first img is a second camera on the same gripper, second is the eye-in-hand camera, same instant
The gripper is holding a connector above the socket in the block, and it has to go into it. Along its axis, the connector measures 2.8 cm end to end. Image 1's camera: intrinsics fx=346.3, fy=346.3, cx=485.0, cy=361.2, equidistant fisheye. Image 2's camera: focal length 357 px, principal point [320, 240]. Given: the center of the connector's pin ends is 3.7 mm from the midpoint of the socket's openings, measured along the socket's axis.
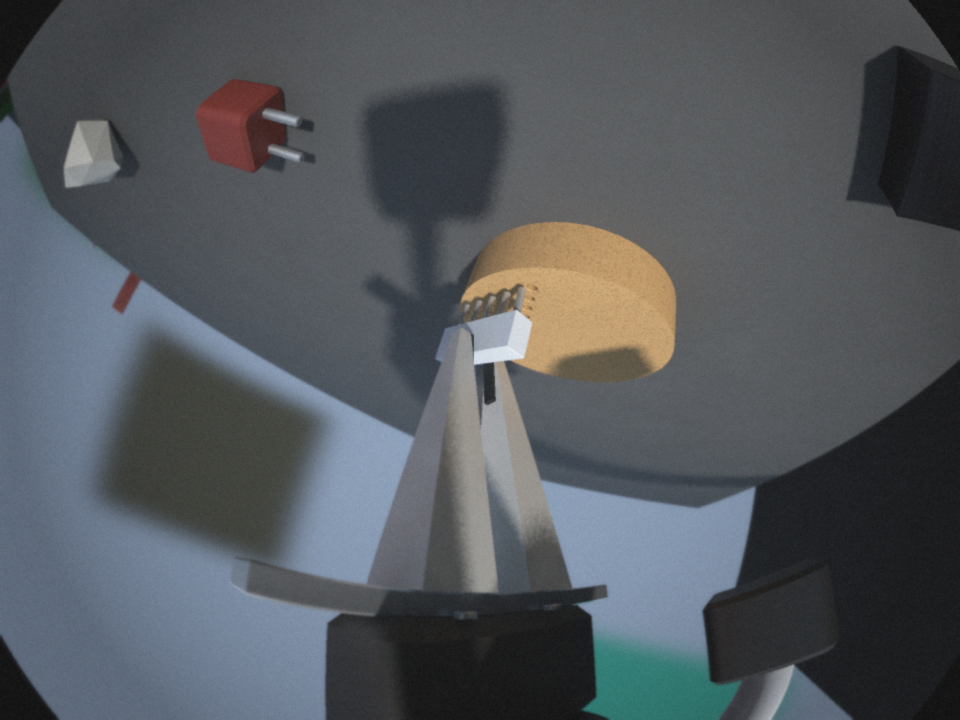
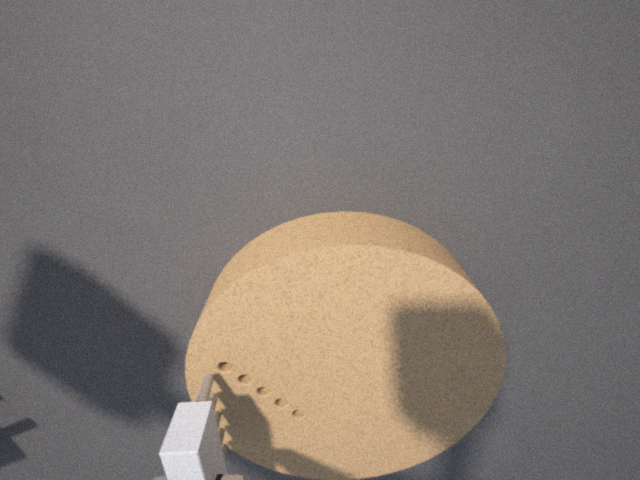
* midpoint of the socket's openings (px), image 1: [526, 308]
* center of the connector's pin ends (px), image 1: [493, 298]
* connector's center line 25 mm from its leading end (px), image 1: [477, 352]
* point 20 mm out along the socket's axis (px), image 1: [515, 349]
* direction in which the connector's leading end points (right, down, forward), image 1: [0.25, -0.90, 0.35]
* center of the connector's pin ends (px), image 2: [216, 413]
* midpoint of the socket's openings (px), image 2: [263, 392]
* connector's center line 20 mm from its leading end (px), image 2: [201, 475]
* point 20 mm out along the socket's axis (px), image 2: [254, 450]
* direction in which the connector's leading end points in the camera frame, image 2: [-0.04, -0.41, 0.91]
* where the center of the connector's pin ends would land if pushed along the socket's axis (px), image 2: [219, 404]
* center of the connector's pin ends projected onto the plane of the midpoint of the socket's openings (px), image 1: [495, 290]
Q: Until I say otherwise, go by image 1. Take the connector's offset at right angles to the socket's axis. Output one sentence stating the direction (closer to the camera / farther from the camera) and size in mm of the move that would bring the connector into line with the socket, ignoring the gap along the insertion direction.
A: Move it 6.0 mm farther from the camera.
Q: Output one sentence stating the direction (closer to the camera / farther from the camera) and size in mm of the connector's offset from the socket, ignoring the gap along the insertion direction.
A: The connector is 6.0 mm closer to the camera.
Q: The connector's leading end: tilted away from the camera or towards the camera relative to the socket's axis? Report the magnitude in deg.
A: away, 0.5°
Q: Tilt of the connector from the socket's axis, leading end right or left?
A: left
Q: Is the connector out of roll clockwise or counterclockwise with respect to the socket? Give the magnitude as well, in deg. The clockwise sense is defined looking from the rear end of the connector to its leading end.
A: clockwise, 43.9°
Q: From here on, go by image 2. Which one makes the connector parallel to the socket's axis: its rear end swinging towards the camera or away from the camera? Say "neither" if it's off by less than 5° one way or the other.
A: neither
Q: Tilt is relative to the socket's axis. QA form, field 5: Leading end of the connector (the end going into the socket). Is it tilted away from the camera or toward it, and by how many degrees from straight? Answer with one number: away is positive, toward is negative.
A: 1.9°
